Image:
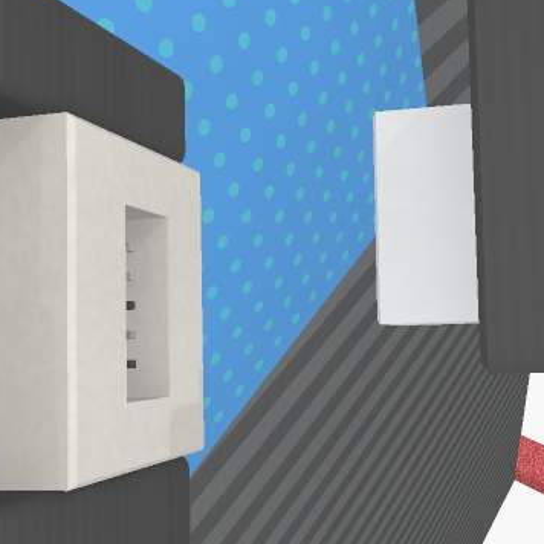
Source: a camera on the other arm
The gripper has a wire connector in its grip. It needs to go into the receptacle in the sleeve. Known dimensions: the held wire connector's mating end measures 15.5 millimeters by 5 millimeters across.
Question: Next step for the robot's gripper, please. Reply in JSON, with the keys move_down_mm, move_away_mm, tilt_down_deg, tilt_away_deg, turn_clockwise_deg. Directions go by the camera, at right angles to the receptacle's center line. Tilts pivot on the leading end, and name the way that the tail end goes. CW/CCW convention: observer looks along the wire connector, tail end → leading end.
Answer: {"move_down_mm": 5.4, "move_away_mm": 1.4, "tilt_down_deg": 0, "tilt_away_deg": -1, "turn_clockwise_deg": 0}
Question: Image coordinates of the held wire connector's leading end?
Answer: [383, 223]
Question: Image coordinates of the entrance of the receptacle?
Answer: [148, 304]
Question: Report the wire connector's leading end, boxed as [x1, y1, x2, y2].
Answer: [371, 112, 394, 325]
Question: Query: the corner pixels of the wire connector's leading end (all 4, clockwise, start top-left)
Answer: [371, 112], [389, 134], [394, 325], [376, 324]
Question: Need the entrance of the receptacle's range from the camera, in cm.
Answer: 6.0 cm
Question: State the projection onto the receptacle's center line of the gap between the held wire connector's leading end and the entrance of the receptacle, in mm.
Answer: 21 mm
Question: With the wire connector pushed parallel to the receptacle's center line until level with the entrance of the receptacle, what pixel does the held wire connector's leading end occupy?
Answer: [130, 240]
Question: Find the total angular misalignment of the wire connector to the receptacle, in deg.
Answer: 1°
